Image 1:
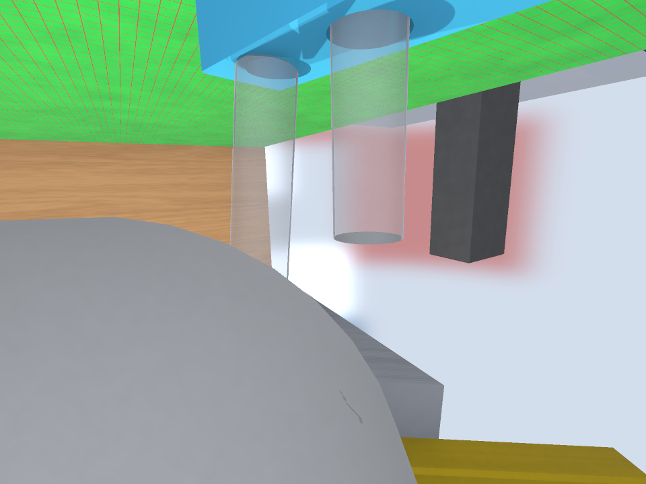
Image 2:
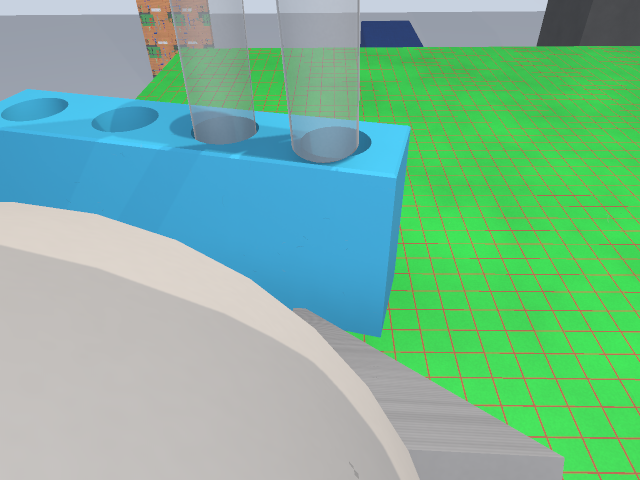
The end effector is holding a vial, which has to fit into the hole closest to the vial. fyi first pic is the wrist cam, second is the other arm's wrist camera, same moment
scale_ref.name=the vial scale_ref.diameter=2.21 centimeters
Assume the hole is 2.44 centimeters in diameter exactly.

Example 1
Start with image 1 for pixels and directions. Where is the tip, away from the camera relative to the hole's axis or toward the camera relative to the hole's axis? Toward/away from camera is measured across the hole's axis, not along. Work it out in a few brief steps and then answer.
Image 1: tip at (267, 67), hole at (278, 69)
Image 2: tip at (325, 145), hole at (335, 141)
Let g be the gap along the axis, d the offset away from image 1's camera, and s the offset to the right in image 1
s ≈ -4.0 mm
In image 1 it looks -0.4 mm out along the axis: 0.95 g + 0.3 d = -0.4
In image 2 it looks -3.4 mm across the axis (right is positive): 0.91 d - 0.42 s = -3.4
Solving: g = 1.3 mm, d = -5.6 mm
Final answer: toward
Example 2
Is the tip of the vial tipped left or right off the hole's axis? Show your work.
Tip at (267, 67)
50 mm back along its center line: (261, 209)
If it were straight, that would be at (274, 208)
The difference has a component of 12.5 px left
At about 2.66 px/mm, that's 12.5 / 2.66 = 4.7 mm
Its rear end leans asin(4.7 / 50) = 5° that way, so its tip points right
Final answer: right
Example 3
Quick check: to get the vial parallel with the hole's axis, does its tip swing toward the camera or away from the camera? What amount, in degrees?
toward, 5°
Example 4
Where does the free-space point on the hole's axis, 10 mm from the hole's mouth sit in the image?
(279, 97)
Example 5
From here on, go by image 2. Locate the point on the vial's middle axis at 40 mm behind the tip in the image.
(318, 19)
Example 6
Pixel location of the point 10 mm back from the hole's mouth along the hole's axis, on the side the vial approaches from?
(336, 113)
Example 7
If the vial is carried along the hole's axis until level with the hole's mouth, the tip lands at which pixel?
(325, 149)
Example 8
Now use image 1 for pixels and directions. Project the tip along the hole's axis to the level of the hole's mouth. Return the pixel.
(267, 63)
